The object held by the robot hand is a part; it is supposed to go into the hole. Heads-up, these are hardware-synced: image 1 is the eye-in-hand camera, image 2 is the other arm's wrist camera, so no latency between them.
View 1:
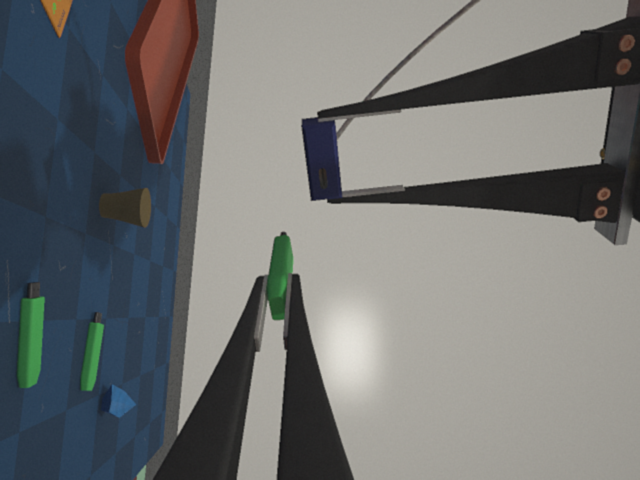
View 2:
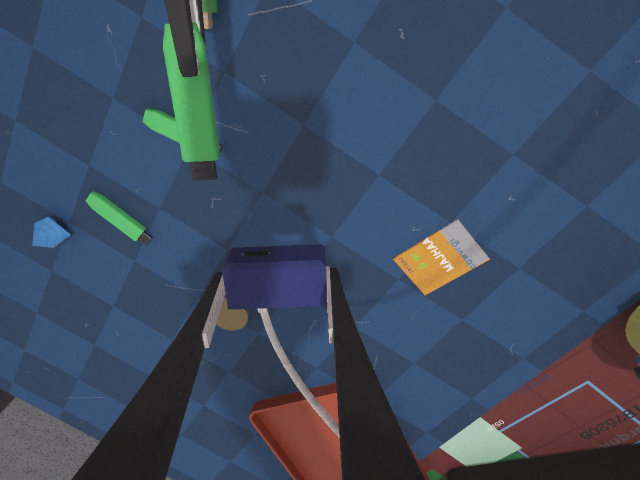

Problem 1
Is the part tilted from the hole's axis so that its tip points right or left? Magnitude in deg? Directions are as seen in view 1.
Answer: 0°

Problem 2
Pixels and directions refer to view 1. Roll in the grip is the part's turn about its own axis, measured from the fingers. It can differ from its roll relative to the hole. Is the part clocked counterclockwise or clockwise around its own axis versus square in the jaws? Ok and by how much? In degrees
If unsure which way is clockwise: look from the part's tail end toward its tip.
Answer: Counterclockwise, 4°

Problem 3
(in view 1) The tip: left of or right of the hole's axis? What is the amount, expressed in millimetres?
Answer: Left, 14.5 mm

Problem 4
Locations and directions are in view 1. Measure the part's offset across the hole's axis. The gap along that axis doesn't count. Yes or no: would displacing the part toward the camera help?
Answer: Yes
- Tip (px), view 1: [284, 240]
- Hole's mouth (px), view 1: [323, 178]
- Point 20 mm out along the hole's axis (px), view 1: [324, 195]
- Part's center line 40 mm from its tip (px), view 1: [278, 295]
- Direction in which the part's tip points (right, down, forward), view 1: [-0.02, -0.43, 0.90]
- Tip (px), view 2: [204, 179]
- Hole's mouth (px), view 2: [256, 253]
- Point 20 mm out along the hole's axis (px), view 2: [249, 194]
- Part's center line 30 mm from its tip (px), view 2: [190, 85]
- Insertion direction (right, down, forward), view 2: [0.04, 0.89, 0.45]
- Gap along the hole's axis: 19.4 mm
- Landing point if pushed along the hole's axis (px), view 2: [213, 231]
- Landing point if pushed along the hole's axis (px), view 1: [287, 220]
